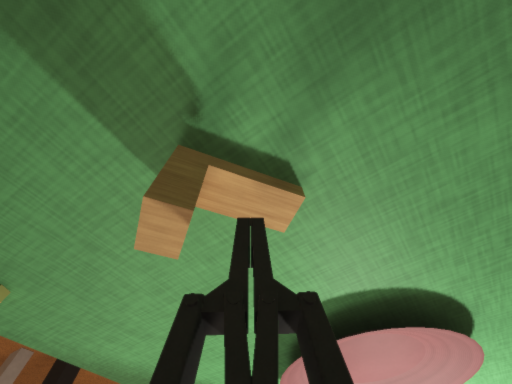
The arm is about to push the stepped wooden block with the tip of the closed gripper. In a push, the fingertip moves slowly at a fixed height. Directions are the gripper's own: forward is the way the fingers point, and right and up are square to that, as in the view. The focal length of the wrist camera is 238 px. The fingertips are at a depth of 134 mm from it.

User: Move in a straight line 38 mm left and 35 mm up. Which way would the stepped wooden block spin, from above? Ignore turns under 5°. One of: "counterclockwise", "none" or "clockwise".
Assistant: counterclockwise

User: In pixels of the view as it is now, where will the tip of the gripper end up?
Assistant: (169, 172)

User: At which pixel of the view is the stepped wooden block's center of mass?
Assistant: (210, 196)
